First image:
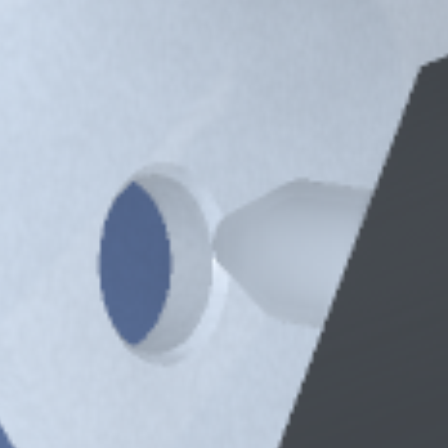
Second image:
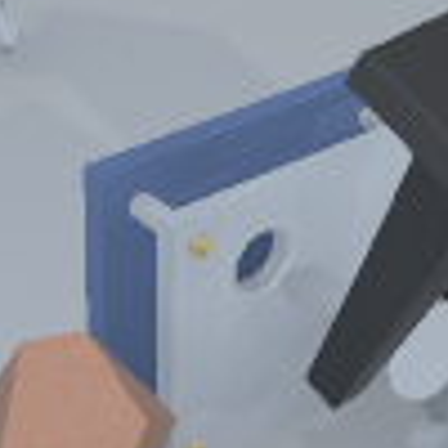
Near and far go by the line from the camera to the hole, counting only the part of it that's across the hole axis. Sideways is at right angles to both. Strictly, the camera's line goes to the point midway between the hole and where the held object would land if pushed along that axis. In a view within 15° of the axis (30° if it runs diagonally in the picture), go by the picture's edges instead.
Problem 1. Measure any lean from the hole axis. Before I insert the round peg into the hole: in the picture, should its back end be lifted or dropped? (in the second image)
Dropped

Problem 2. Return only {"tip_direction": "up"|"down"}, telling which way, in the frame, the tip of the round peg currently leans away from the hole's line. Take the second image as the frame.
{"tip_direction": "down"}

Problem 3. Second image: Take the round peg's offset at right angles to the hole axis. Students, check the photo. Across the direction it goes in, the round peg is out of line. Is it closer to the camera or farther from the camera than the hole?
Farther

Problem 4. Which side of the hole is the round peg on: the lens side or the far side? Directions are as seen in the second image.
the far side

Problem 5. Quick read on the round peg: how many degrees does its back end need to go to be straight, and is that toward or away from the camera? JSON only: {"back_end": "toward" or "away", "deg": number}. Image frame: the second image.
{"back_end": "away", "deg": 8}

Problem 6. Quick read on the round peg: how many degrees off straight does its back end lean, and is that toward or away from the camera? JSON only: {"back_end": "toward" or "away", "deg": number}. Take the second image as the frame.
{"back_end": "toward", "deg": 8}

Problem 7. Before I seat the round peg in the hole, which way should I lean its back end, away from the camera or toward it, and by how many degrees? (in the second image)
Away from the camera, by 8 degrees.
